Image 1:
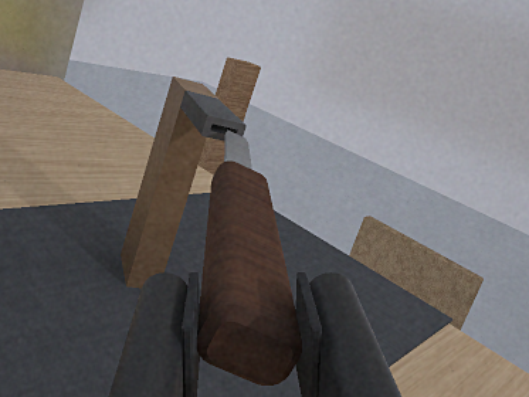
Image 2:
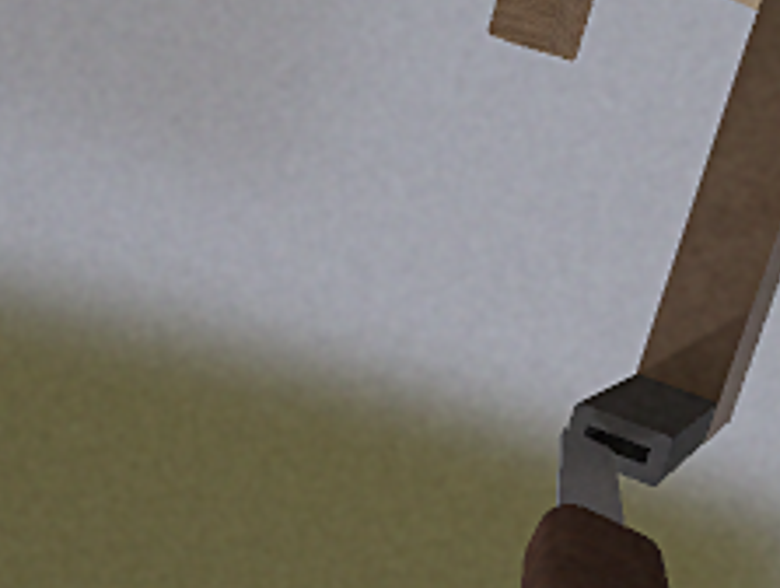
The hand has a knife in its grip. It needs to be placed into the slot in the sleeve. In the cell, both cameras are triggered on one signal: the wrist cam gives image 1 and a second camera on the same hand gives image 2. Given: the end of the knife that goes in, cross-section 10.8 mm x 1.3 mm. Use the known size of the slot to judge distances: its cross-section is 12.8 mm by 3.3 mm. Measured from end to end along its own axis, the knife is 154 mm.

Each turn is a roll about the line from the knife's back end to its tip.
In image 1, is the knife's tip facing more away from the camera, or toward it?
away
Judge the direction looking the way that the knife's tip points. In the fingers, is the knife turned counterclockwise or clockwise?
clockwise
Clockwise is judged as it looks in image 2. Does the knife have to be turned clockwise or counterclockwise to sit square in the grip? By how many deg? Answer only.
26° counterclockwise
